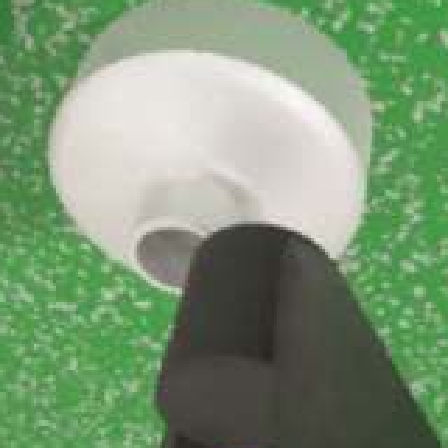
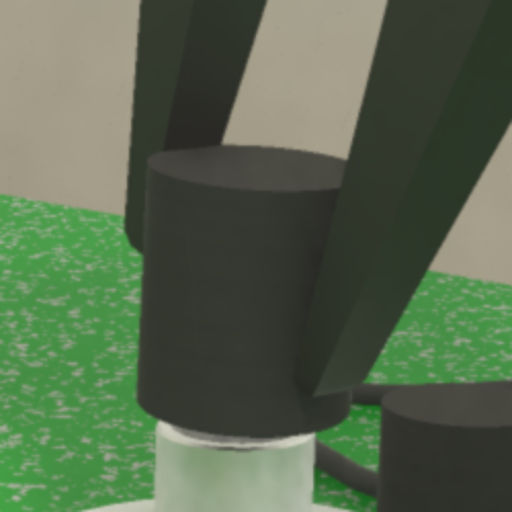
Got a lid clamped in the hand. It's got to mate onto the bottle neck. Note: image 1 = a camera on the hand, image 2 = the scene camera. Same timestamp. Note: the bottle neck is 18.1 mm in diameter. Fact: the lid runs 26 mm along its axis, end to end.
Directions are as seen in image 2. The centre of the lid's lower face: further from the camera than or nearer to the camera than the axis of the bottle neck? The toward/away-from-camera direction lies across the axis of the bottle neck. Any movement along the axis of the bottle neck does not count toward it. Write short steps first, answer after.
Image 2: leading end at (243, 405), bottle neck at (235, 425)
Image 1: leading end at (264, 276), bottle neck at (179, 259)
Let g be the gap along the axis, d the offset away from image 2's camera, and s the offset to the right in image 2
s ≈ 0.8 mm
In image 2 it looks 2.2 mm out along the axis: 0.96 g + 0.27 d = 2.2
In image 1 it looks 13.1 mm across the axis (right is positive): -0.83 d - 0.55 s = 13.1
Solving: g = 6.9 mm, d = -16.3 mm
Final answer: Nearer
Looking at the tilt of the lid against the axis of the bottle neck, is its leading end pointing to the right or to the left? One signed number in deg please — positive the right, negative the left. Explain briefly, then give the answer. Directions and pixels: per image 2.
Leading end at (243, 405)
20 mm back along its center line: (254, 222)
If it were straight, that would be at (248, 220)
The difference has a component of 5.5 px to the right
At about 9.58 px/mm, that's 5.5 / 9.58 = 0.6 mm
Its back end leans asin(0.6 / 20) = 2° that way, so its leading end points to the left
Final answer: -2
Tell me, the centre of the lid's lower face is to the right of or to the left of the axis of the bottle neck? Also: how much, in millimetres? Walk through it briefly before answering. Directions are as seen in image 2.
Leading end at (243, 405), bottle neck at (235, 425)
Gap along the axis ≈ 6.8 mm
Pushed straight on, it lands at (241, 467)
Its miss has a component of 7.0 px to the right
Scale that way ≈ 9.07 px/mm
Offset = 7.0 / 9.07 = 0.8 mm
Final answer: 0.8 mm right
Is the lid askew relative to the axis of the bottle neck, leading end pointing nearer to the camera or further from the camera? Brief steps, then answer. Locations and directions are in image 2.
If it were straight, the lid would be seen about 75° from end-on
It's seen about 73° from end-on
Its back end leans 75 - 73 = 2° nearer to the camera, so its leading end points further from the camera
Final answer: Further
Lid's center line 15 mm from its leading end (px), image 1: (249, 350)
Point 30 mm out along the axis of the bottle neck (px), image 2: (243, 164)
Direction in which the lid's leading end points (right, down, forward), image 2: [-0.06, 0.96, 0.27]
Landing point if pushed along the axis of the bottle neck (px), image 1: (271, 245)
